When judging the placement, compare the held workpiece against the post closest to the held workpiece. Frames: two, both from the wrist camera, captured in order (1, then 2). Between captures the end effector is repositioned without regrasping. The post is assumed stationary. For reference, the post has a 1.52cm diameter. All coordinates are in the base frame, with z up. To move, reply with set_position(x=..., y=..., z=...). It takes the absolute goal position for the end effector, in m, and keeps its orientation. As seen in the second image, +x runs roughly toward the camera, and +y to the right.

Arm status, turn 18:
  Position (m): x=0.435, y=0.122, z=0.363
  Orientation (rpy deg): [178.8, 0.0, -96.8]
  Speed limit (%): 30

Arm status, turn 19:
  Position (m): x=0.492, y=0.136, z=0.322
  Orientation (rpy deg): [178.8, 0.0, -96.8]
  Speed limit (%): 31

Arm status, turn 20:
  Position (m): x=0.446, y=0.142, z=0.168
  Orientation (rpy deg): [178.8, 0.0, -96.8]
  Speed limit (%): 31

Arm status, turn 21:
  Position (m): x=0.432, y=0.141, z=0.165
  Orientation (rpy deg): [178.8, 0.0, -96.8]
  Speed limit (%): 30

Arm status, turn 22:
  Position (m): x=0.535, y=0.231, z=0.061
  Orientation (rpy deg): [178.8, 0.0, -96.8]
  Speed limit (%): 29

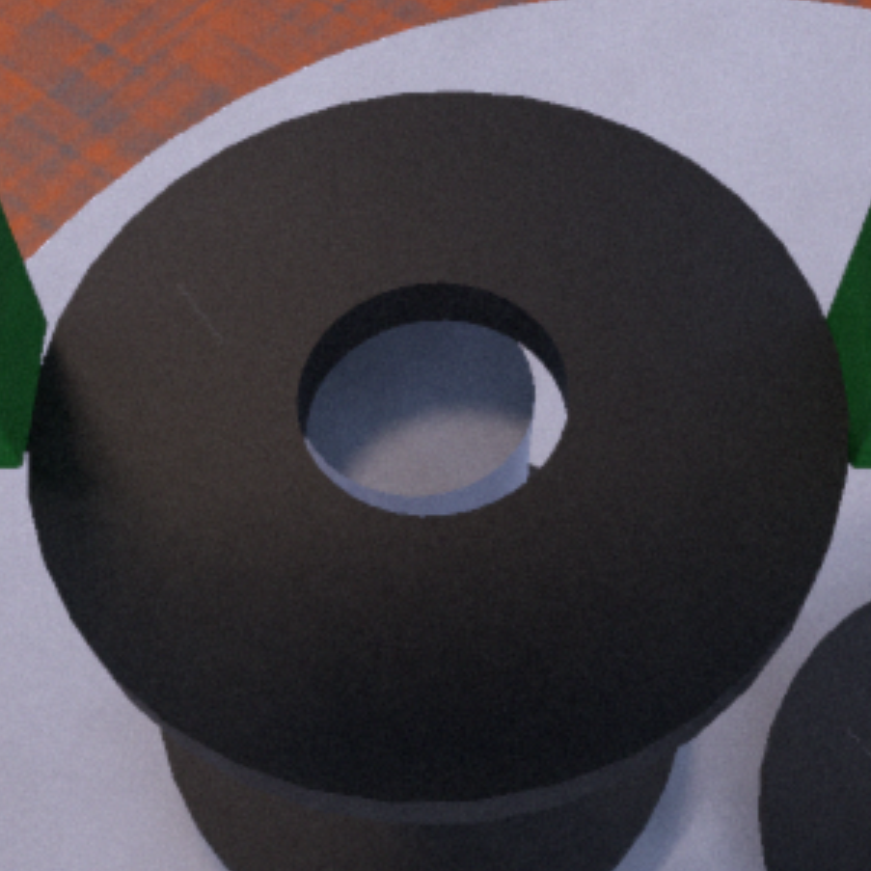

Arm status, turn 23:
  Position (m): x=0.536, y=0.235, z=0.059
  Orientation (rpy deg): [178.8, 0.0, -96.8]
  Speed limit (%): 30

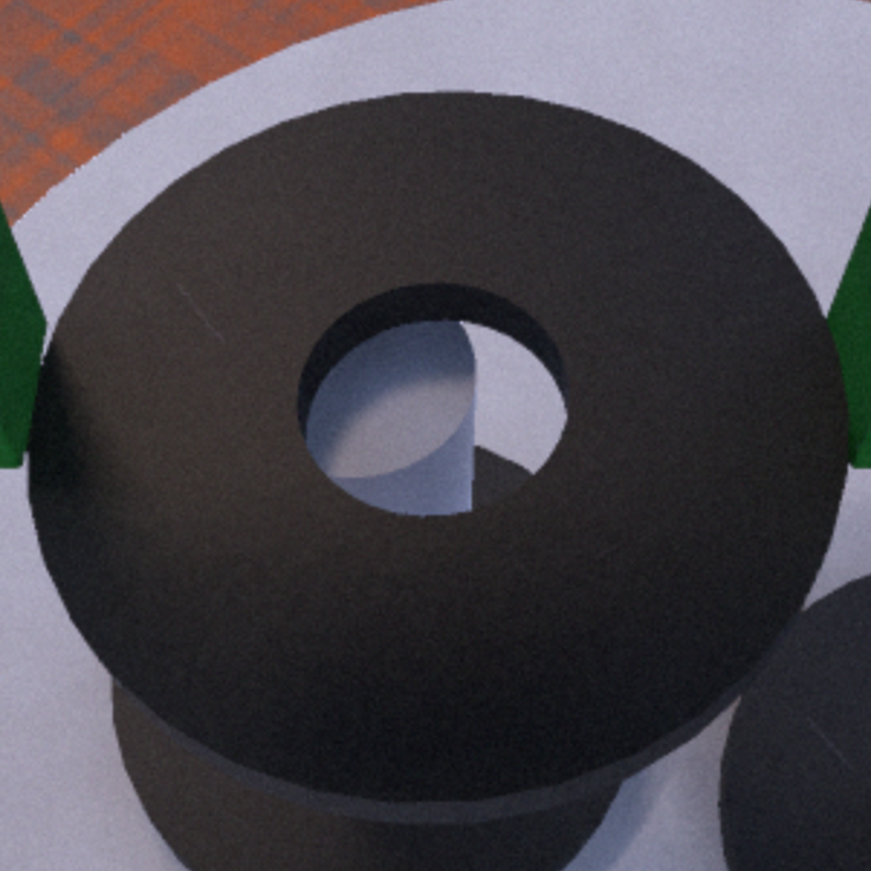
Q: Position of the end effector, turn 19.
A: x=0.492, y=0.136, z=0.322
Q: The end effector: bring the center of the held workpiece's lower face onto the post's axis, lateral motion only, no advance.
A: set_position(x=0.530, y=0.231, z=0.059)
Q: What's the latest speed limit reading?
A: 30%
